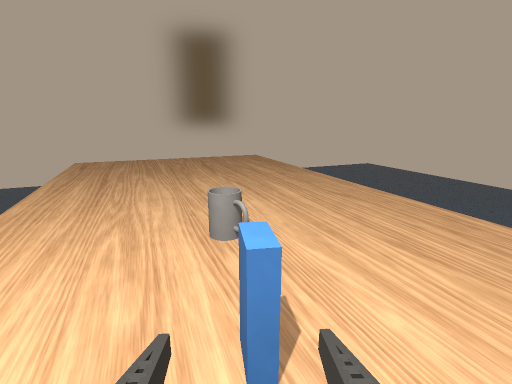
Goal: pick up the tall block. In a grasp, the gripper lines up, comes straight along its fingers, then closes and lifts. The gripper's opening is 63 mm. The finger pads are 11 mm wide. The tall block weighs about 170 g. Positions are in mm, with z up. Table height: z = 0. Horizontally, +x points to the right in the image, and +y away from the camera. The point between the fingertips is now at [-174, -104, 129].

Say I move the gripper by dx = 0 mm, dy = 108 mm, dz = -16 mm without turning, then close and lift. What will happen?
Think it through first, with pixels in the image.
Open fingertips: [211, 256] and [289, 255]
Their height above the table: 113 mm
Way in: clear.
The fingers overlap it by 20 mm from their tips.
Width at the pads: 28 mm
Once gripped, the pads press on it head-on.
Weight: about 170 g
Center of mass: [257, 301]
The pads can hold that.
Answer: It's held firmly, and lifts cleanly.

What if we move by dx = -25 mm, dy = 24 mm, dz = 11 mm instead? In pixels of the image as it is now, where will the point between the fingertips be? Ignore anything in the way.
[196, 287]

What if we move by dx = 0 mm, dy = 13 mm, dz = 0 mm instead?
[246, 320]

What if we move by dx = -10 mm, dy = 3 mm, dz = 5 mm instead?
[223, 325]

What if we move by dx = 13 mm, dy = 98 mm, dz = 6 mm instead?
[267, 236]

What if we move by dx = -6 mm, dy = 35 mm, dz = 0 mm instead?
[237, 292]

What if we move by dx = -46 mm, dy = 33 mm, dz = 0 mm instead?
[161, 294]

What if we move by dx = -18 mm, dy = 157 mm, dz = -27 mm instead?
[233, 243]

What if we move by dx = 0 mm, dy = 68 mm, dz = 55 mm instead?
[248, 181]
